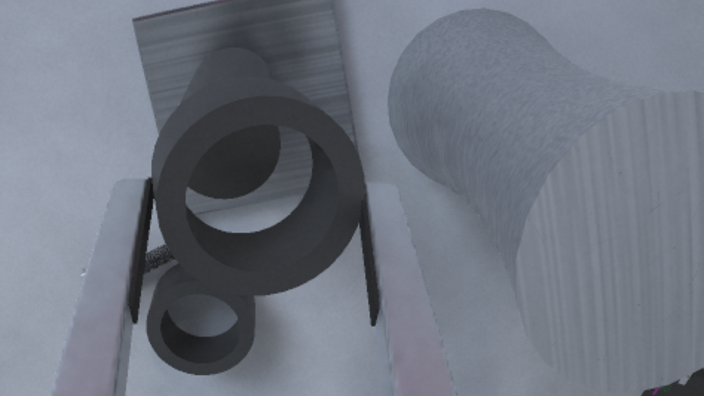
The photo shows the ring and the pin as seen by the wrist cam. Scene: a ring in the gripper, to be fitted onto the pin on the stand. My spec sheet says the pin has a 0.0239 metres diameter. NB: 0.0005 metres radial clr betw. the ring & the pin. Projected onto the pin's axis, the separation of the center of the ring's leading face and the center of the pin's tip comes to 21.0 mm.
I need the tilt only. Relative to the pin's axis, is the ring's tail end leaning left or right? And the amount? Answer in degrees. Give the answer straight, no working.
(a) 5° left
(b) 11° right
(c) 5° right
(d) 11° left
b
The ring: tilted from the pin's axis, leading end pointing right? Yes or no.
no
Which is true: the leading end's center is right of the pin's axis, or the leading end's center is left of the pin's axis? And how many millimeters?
right, 4.8 mm
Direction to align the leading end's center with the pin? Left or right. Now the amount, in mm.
left, 4.8 mm
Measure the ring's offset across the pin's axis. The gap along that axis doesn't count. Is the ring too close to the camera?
Yes.
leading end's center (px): (245, 169)
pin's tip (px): (223, 145)
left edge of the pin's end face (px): (166, 138)
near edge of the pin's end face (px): (229, 89)
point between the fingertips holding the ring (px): (255, 188)
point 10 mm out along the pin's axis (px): (220, 159)
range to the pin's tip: 15.3 cm
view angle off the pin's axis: 16°
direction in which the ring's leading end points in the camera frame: [-0.25, -0.37, 0.90]
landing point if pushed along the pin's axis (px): (247, 138)
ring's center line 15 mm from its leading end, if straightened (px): (243, 197)
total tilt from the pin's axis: 11°
